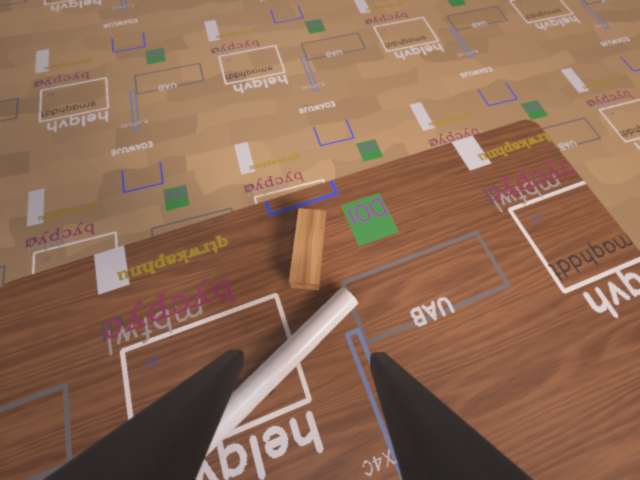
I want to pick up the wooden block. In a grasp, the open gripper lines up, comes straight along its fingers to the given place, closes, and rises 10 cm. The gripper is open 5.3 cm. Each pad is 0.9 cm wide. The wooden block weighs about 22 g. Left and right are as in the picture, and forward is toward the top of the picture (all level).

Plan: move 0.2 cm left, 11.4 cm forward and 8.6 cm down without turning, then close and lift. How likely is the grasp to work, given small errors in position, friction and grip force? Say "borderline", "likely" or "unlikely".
borderline

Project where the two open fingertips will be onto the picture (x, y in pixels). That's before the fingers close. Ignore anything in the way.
(278, 208) and (340, 209)

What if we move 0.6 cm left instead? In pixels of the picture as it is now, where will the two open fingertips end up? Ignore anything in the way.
(230, 358) and (356, 361)

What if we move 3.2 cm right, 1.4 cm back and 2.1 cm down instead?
(318, 387) and (430, 389)

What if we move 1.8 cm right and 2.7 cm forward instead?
(288, 294) and (405, 296)

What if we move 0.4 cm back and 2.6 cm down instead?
(255, 365) and (361, 367)
